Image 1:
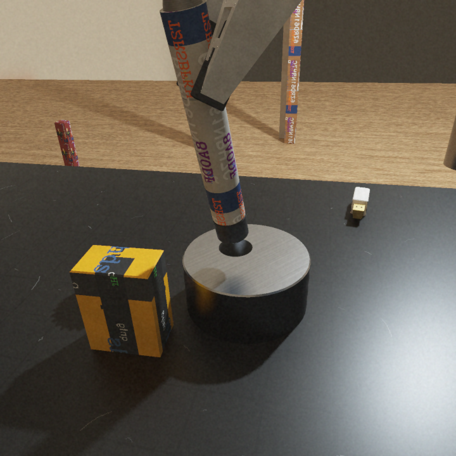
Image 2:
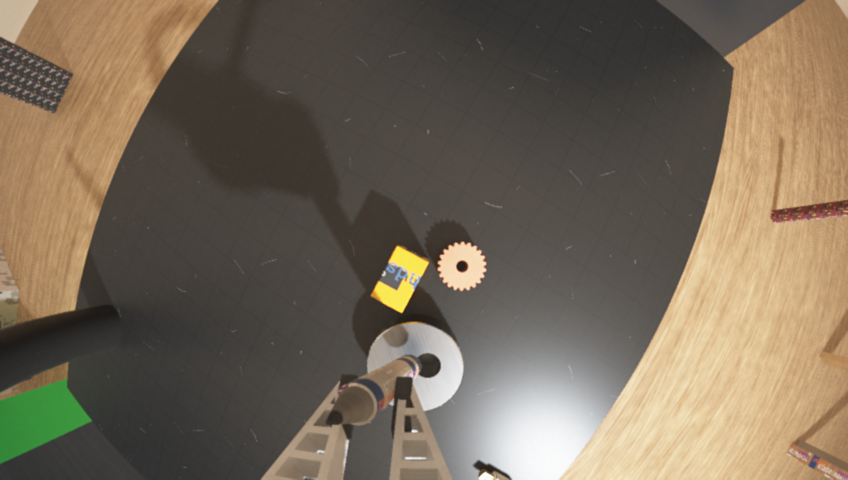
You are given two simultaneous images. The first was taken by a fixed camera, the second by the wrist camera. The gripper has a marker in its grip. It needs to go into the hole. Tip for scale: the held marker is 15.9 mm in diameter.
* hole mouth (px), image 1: [235, 247]
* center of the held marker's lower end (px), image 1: [233, 234]
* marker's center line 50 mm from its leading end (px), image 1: [213, 145]
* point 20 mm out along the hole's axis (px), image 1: [234, 215]
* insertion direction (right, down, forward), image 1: [0.03, 0.87, 0.50]
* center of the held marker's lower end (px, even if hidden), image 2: [409, 366]
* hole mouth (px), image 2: [427, 365]
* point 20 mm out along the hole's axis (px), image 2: [427, 376]
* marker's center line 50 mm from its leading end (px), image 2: [390, 379]
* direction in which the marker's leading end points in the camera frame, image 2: [0.14, 0.23, 0.96]
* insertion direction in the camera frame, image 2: [0.02, 0.03, 1.00]
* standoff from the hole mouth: 15.7 mm
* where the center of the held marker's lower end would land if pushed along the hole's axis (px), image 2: [410, 358]
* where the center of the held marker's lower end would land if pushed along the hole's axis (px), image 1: [233, 260]
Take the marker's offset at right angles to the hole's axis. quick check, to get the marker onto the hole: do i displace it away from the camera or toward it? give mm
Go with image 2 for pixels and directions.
away from the camera, 3.7 mm
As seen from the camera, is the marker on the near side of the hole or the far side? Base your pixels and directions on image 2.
near
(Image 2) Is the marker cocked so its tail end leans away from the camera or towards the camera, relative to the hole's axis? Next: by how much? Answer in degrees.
towards, 10°
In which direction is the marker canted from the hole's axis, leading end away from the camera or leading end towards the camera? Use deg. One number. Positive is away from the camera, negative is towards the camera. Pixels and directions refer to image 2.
10
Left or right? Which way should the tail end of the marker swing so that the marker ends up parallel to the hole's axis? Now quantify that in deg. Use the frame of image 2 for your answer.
right, 8°
